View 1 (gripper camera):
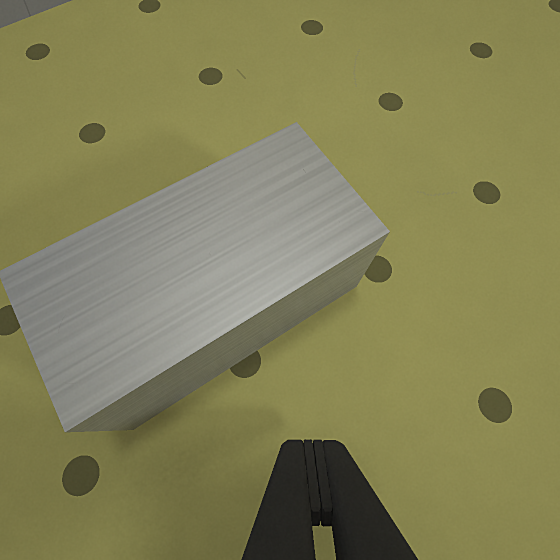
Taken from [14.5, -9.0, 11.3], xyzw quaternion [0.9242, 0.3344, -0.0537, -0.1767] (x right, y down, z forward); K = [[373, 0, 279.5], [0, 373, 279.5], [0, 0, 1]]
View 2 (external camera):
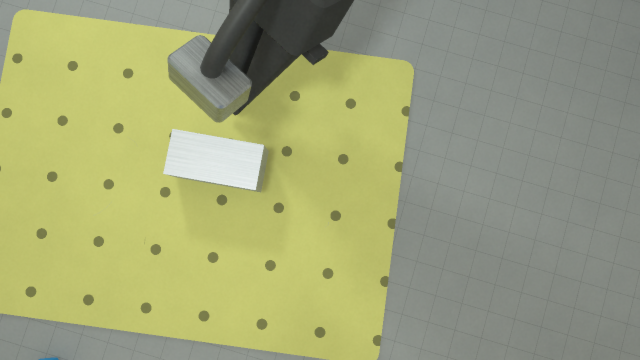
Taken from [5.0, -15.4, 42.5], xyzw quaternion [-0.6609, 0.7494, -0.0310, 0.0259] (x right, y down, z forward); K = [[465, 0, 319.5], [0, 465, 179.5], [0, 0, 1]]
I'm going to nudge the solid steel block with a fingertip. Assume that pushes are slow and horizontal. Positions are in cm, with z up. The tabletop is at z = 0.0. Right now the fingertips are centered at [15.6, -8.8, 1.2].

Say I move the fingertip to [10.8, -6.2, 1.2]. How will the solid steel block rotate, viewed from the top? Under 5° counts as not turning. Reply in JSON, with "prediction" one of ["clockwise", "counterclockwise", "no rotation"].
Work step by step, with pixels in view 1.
The push goes from [312, 446] to [237, 261].
In view 1, it goes mostly up.
The center of mass is at [212, 280]. Projected to the push's height, it's at [215, 288].
The push's line passes right of the center of mass.
Pushing up, right of the center of mass, turns it counterclockwise.
Answer: {"prediction": "counterclockwise"}
